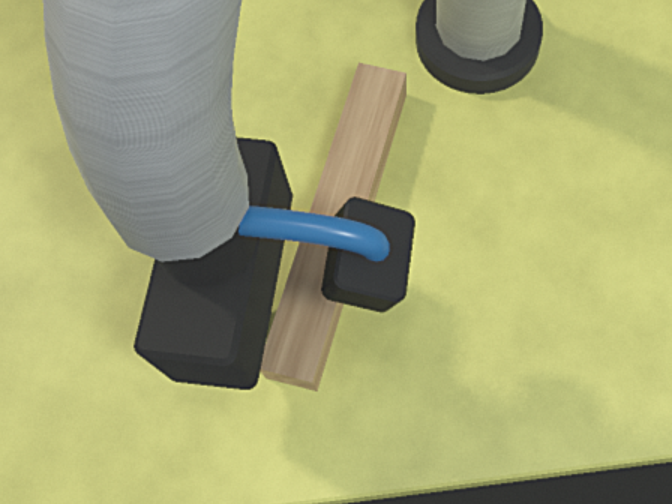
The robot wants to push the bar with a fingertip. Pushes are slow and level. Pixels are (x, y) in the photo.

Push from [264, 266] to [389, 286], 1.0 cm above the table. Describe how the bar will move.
It slides, and turns counterclockwise by about 35° (seen from above).

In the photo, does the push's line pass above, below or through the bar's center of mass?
Below it

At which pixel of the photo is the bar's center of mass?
[339, 219]

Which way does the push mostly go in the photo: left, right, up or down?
right
